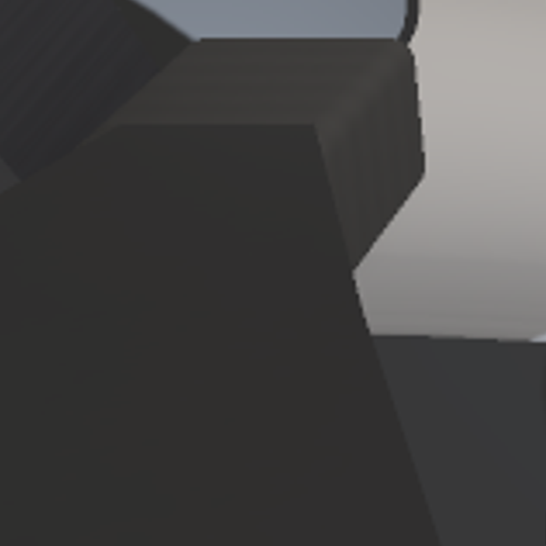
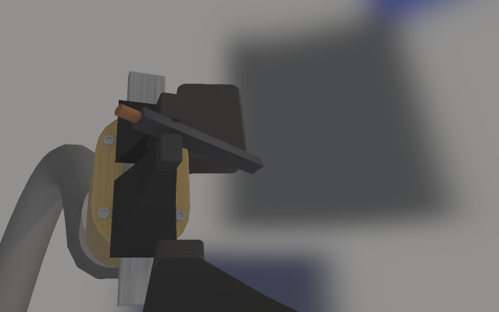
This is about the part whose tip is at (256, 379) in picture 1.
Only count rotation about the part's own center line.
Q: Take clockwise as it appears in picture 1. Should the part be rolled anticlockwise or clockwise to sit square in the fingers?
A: Anticlockwise
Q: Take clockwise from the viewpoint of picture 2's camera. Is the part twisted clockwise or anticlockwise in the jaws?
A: Anticlockwise
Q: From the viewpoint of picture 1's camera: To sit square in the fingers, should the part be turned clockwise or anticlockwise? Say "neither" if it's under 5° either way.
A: Anticlockwise
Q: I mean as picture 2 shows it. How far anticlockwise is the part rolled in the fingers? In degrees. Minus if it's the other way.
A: 15.3
